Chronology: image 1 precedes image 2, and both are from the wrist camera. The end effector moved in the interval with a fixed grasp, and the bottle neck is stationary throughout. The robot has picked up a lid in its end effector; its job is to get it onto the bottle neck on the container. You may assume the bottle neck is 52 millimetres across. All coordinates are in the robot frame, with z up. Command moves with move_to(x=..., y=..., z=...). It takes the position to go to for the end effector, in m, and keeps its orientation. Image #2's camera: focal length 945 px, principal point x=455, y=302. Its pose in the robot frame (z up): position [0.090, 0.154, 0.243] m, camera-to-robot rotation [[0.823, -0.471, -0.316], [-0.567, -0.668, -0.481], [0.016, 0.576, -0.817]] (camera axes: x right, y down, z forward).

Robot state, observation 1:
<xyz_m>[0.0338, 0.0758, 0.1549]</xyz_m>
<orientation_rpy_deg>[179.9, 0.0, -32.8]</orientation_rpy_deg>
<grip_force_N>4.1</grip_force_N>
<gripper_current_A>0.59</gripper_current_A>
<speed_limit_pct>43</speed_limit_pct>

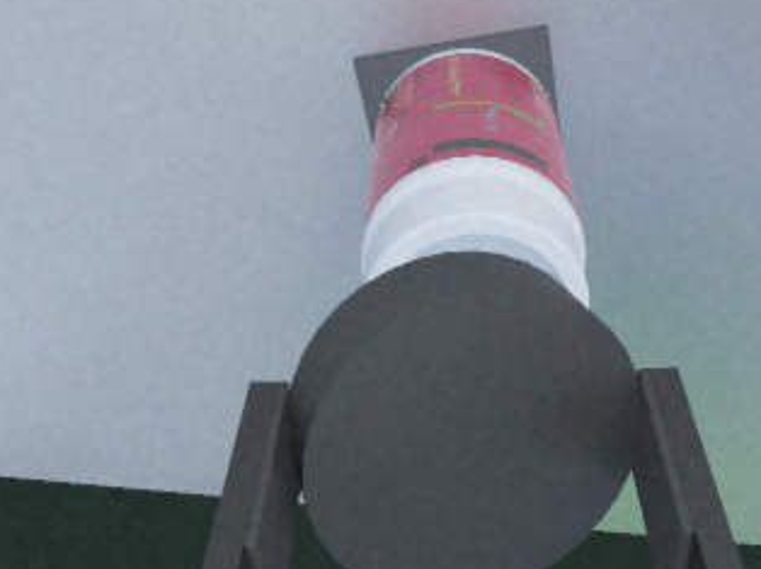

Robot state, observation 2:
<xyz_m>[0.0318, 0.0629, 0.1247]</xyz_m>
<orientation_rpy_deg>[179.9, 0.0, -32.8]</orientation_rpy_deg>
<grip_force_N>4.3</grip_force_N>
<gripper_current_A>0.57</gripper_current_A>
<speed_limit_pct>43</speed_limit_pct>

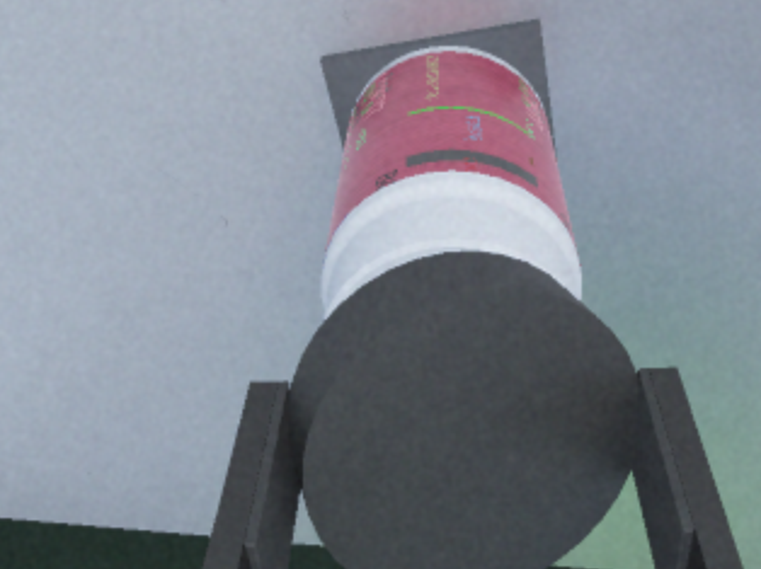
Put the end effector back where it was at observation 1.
move_to(x=0.0338, y=0.0758, z=0.1549)

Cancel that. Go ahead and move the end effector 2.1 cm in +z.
move_to(x=0.0318, y=0.0629, z=0.1457)
